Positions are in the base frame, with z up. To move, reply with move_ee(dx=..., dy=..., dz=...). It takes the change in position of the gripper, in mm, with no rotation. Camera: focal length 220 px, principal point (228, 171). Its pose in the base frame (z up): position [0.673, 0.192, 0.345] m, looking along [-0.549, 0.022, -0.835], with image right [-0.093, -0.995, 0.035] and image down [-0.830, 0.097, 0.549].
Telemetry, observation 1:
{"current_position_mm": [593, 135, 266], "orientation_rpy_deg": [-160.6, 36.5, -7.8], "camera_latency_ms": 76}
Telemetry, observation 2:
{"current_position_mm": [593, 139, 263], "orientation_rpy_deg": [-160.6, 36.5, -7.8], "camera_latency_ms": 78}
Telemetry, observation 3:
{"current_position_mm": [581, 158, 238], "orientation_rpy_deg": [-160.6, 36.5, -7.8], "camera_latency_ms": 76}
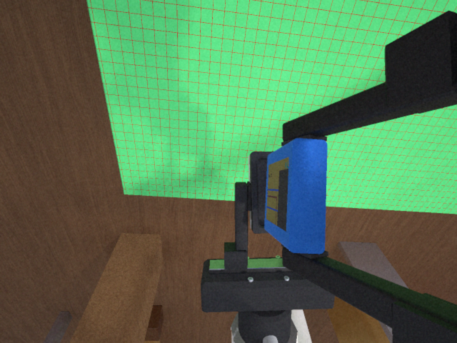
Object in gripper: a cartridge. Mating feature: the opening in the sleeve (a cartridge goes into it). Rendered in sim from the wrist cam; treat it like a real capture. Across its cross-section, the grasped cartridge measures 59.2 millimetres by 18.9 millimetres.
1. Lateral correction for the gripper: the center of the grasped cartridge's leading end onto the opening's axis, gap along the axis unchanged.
move_ee(dx=0, dy=2, dz=0)

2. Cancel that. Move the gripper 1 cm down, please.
move_ee(dx=0, dy=0, dz=-10)
